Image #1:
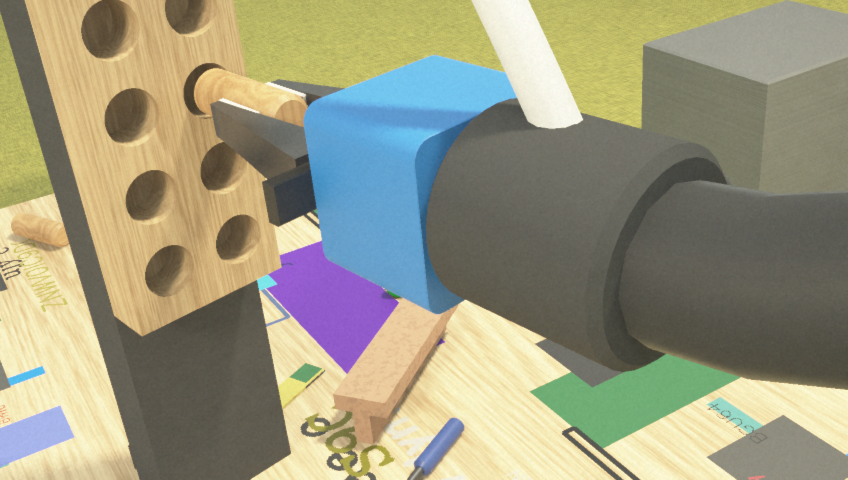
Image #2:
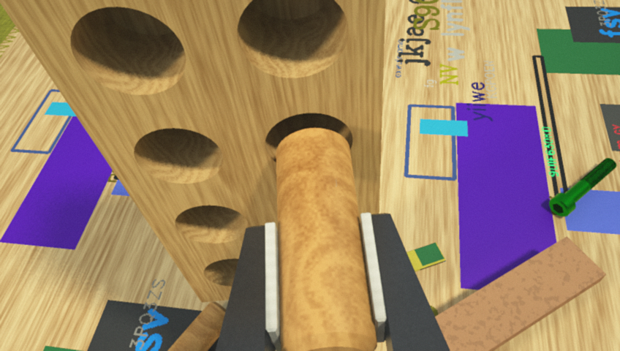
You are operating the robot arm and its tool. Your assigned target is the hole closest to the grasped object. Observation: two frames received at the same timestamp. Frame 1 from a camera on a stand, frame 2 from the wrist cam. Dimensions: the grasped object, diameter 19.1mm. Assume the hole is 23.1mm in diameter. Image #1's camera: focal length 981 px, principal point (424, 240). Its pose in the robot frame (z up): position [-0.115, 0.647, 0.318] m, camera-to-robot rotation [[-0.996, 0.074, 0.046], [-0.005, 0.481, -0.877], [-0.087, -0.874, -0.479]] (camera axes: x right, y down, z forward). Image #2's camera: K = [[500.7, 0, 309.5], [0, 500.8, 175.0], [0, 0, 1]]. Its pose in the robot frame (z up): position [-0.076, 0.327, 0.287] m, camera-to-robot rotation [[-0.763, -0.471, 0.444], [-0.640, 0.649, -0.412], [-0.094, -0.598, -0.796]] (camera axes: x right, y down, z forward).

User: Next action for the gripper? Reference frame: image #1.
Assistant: It's lined up and straight, so guide it straight in.
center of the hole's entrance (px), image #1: (208, 91)
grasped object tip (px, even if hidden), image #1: (212, 90)
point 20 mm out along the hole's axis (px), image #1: (235, 101)
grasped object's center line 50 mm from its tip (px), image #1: (284, 117)
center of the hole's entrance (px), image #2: (309, 143)
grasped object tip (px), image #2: (312, 147)
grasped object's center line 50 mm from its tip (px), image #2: (328, 337)
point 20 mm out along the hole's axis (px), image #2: (313, 207)
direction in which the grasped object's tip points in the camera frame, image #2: [-0.06, -0.79, 0.60]
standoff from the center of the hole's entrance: 1.4 mm
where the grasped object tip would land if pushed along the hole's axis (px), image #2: (312, 143)
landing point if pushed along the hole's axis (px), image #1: (210, 90)
